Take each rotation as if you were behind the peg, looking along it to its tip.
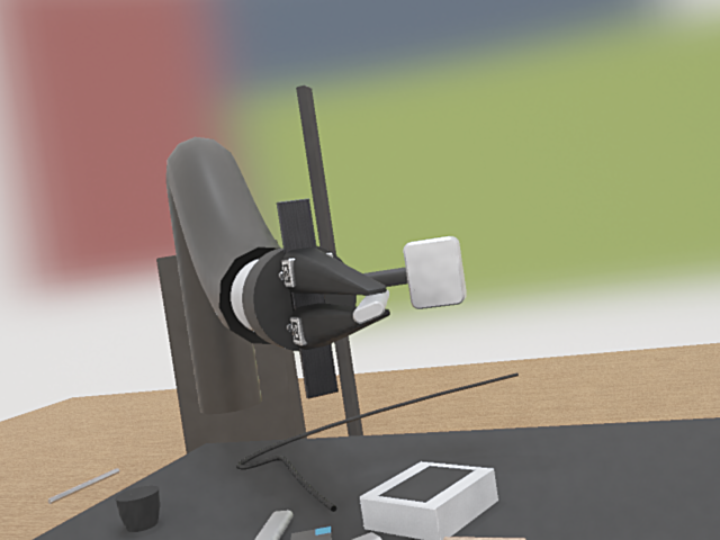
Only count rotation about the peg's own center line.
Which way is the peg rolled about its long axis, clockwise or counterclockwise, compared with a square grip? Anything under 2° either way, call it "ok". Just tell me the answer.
clockwise
